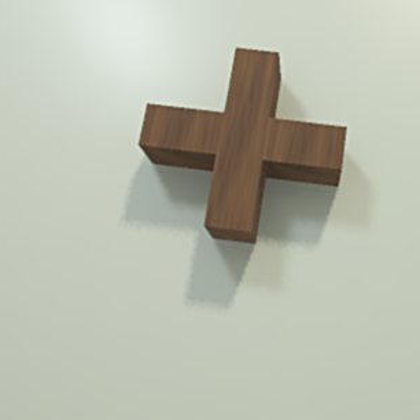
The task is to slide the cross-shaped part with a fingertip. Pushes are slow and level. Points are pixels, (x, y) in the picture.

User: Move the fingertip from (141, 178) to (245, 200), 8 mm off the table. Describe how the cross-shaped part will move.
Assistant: It slides, and turns counterclockwise by about 20° (seen from above).
